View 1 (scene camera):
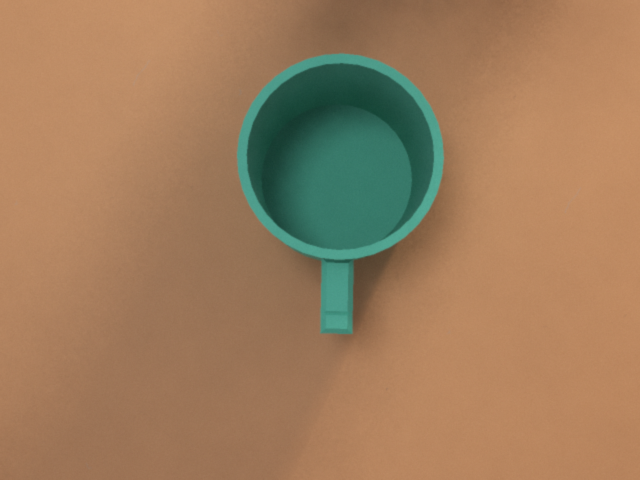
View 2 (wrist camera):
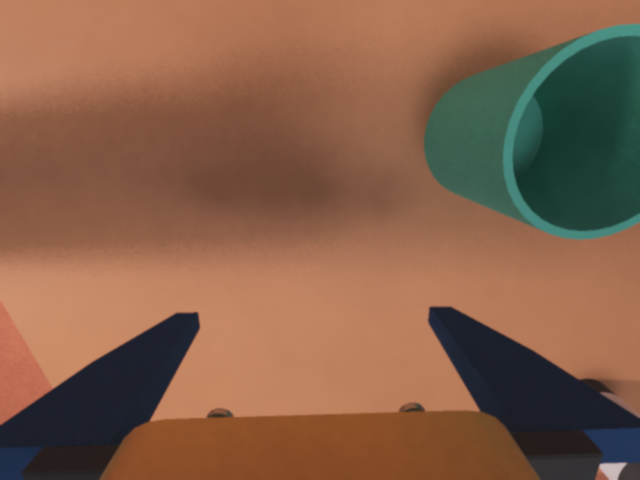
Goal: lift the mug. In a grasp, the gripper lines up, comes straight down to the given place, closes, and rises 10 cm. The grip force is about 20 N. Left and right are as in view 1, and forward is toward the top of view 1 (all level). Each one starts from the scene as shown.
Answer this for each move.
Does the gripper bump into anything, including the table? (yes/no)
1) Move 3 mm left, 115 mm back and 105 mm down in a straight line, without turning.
yes
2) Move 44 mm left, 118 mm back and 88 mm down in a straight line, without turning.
yes
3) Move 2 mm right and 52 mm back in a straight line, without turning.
no
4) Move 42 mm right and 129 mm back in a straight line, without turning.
no
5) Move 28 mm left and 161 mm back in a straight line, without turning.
no
